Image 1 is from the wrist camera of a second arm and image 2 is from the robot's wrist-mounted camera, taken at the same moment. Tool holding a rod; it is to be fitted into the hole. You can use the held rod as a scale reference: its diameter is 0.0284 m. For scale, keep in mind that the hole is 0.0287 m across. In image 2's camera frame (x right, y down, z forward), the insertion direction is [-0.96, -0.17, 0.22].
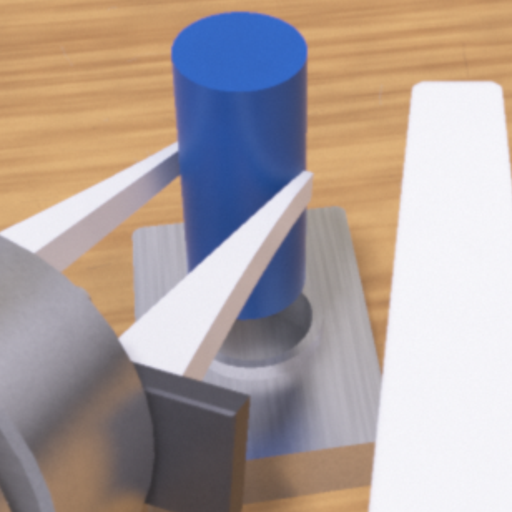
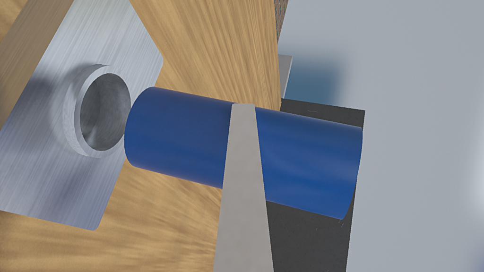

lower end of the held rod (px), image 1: (247, 276)
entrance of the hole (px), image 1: (256, 317)
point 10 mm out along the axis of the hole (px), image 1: (254, 289)
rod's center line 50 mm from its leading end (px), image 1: (242, 116)
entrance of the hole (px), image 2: (108, 112)
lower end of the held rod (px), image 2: (148, 127)
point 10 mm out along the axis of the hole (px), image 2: (132, 116)
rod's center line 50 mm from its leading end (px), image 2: (291, 159)
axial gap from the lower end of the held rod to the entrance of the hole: 18 mm
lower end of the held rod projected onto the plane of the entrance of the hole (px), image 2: (102, 118)
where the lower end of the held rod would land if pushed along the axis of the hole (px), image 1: (251, 327)

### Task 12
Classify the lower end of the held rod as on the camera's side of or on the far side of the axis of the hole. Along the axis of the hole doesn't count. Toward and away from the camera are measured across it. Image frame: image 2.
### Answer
camera's side

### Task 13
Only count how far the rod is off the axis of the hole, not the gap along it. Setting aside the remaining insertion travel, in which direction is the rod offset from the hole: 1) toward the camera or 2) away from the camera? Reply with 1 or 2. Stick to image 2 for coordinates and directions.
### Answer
1

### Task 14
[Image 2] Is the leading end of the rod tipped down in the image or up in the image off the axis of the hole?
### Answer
up

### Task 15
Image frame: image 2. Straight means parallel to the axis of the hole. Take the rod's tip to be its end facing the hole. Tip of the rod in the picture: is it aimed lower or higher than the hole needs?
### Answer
higher

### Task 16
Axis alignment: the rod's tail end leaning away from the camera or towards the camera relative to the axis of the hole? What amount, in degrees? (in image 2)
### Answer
away, 1°

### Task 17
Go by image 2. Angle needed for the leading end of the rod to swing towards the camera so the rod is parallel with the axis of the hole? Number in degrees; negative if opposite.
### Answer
-1

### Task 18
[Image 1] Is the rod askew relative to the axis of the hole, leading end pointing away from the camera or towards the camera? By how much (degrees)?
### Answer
away, 2°

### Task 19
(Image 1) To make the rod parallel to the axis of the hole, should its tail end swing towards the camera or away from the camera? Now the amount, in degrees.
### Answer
away, 2°
